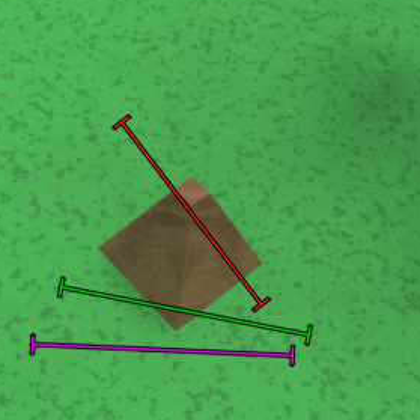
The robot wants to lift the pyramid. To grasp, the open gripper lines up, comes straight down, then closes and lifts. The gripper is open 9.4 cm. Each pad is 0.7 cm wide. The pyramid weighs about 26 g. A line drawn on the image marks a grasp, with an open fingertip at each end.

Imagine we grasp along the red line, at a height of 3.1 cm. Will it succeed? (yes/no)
yes
